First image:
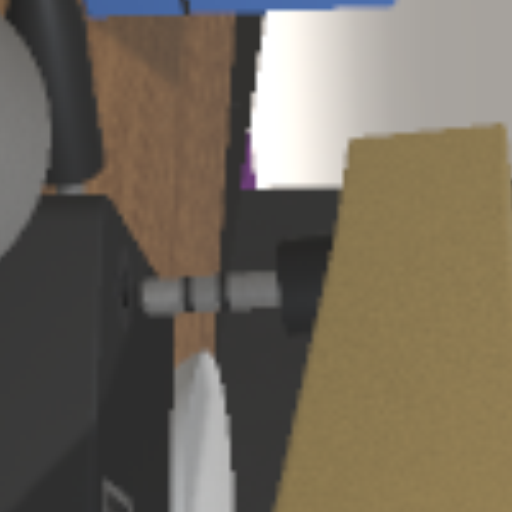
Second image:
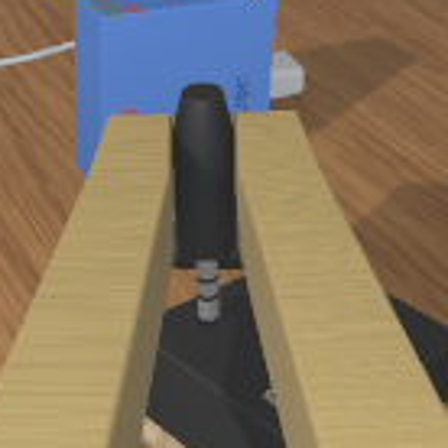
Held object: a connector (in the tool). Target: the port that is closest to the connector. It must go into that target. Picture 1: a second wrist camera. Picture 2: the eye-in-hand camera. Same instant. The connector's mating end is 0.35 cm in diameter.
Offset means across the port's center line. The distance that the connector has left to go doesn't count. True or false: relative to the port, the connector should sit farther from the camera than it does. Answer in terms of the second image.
True
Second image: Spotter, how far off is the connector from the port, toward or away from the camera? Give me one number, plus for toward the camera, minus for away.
+1.9 mm
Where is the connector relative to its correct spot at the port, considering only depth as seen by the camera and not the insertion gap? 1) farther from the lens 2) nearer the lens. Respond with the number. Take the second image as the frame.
2
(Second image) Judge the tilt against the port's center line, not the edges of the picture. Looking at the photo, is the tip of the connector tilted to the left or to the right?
To the right.
